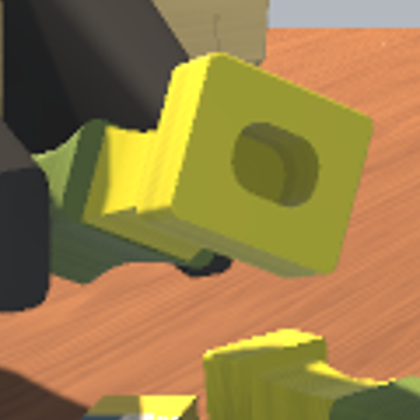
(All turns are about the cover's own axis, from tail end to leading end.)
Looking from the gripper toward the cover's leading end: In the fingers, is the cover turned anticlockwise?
yes

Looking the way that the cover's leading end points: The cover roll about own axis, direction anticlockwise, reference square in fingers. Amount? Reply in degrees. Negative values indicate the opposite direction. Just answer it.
28

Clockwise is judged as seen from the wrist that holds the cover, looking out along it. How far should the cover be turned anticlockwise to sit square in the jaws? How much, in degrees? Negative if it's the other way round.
-28
